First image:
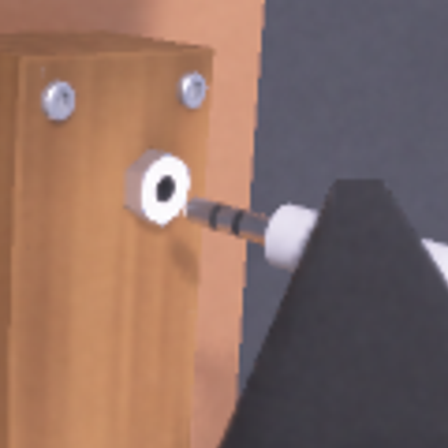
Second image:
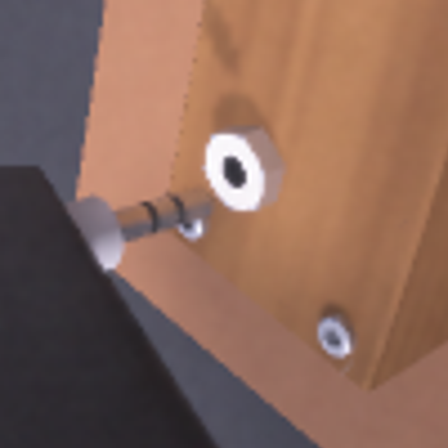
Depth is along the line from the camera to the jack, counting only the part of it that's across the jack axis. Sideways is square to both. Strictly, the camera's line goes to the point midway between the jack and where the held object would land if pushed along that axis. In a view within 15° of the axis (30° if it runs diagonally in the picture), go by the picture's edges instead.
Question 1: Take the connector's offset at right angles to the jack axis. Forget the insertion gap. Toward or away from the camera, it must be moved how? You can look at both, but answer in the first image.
Away from the camera

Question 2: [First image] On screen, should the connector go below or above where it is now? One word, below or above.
above

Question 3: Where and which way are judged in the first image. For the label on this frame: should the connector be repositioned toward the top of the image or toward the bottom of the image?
Top

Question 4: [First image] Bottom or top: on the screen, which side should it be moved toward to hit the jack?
top

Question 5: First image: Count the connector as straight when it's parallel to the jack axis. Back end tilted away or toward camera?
away

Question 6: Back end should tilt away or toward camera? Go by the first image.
toward
